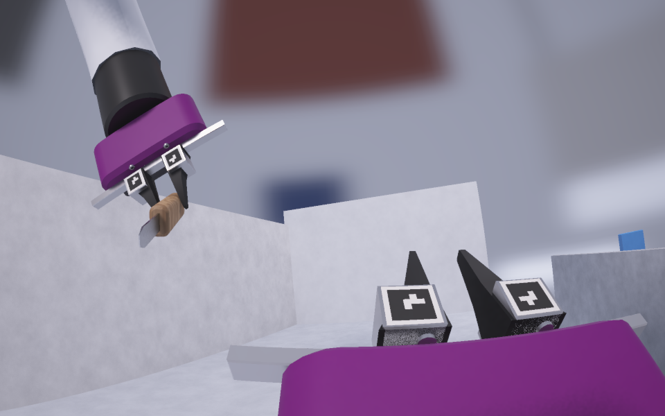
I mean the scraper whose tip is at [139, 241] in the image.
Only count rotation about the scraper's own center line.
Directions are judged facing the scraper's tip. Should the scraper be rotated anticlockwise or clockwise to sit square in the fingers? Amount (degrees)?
Anticlockwise, 30.6 degrees
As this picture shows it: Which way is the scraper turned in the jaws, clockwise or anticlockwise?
Clockwise
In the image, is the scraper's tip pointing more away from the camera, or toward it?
Toward
